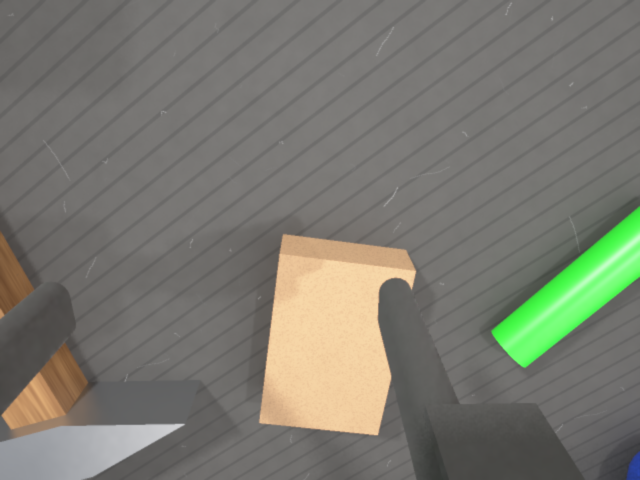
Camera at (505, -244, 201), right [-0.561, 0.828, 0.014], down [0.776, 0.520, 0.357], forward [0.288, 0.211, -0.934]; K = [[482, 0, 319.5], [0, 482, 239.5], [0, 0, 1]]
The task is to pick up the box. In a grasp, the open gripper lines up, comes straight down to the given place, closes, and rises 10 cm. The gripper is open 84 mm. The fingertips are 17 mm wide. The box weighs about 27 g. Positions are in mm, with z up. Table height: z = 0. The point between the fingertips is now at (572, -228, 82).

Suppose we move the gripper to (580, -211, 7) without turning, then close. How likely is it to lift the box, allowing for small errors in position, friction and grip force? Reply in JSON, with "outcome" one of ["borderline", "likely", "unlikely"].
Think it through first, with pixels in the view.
Open fingertips: (183, 255) and (376, 253)
Their height above the table: 7 mm
Way in: a finger hits the box at (383, 277).
Answer: {"outcome": "unlikely"}
